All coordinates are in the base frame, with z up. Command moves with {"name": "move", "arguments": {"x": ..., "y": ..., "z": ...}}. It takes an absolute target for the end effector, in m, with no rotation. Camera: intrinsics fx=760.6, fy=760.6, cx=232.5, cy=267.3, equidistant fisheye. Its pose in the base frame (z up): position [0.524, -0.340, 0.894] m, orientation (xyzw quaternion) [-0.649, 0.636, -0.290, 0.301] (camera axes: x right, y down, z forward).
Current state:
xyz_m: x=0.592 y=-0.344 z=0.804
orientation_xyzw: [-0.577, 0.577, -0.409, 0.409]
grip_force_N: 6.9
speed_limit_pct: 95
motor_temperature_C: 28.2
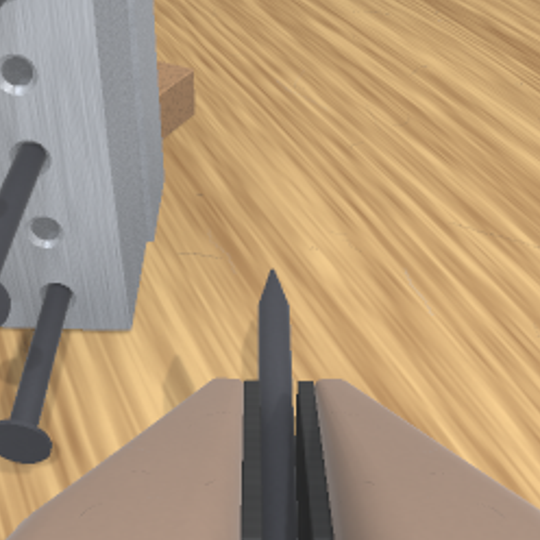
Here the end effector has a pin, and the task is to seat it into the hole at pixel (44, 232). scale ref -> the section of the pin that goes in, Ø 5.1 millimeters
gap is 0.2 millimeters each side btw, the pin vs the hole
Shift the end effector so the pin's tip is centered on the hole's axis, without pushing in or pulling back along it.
{"name": "move", "arguments": {"x": 0.592, "y": -0.302, "z": 0.803}}
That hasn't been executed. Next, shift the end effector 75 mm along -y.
{"name": "move", "arguments": {"x": 0.592, "y": -0.419, "z": 0.804}}
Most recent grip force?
6.9 N
